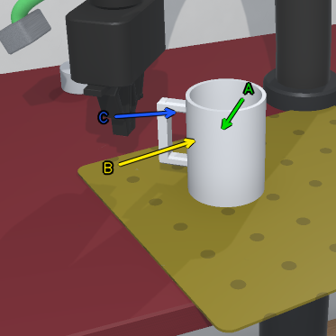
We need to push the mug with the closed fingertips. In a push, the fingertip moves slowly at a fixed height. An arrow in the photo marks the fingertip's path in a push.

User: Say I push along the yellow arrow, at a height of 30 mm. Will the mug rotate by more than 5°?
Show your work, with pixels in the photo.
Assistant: The push goes from [119, 164] to [193, 141].
In the photo, it goes mostly right.
The center of mass is at [219, 146]. Projected to the push's height, it's at [219, 157].
The push's line passes above the center of mass.
Pushing right, above the center of mass, turns it clockwise.
Answer: Yes
